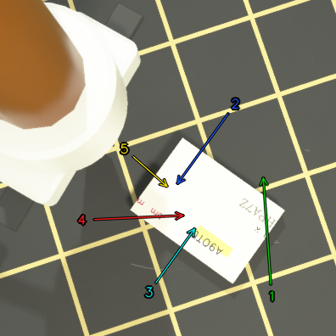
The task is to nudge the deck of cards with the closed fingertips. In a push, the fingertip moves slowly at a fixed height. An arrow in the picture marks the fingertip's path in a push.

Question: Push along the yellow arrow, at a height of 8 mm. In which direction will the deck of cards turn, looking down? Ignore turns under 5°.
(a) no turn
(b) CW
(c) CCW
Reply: a
